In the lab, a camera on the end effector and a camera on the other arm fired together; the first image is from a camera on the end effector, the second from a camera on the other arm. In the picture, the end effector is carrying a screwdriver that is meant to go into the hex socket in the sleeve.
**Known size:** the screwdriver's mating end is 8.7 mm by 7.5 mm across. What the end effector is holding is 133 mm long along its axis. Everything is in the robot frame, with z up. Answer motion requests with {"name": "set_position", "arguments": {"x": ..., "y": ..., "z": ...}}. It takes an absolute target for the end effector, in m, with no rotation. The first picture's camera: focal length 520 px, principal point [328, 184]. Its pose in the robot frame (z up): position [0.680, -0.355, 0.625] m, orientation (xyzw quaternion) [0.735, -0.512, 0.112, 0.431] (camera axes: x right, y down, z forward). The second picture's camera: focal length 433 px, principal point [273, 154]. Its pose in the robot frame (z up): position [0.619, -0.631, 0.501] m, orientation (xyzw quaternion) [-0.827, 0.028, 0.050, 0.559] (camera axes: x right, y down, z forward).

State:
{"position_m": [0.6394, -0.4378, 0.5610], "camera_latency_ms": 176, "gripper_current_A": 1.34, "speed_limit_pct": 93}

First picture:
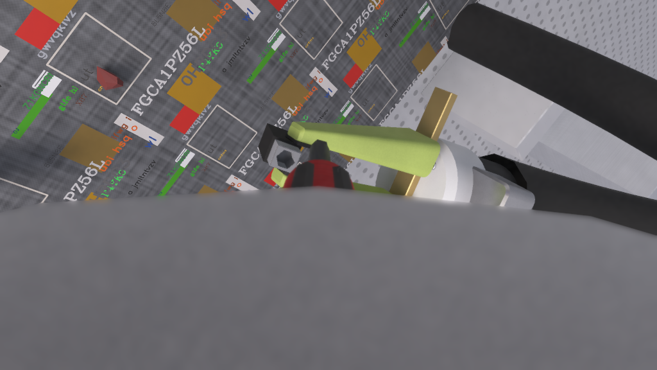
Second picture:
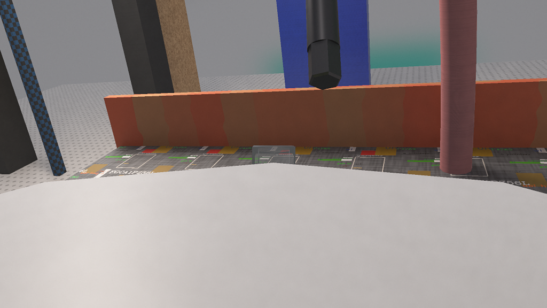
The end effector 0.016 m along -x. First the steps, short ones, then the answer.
Now at [0.6394, -0.4378, 0.5610]
Move by [-0.0160, 0.0000, 0.0000]
x: 0.6394 - 0.0160 = 0.6234
y: -0.4378 + 0.0000 = -0.4378
z: 0.5610 + 0.0000 = 0.5610
Answer: {"name": "set_position", "arguments": {"x": 0.6234, "y": -0.4378, "z": 0.5610}}
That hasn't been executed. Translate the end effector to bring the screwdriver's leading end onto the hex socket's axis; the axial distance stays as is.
{"name": "set_position", "arguments": {"x": 0.6261, "y": -0.4303, "z": 0.5578}}
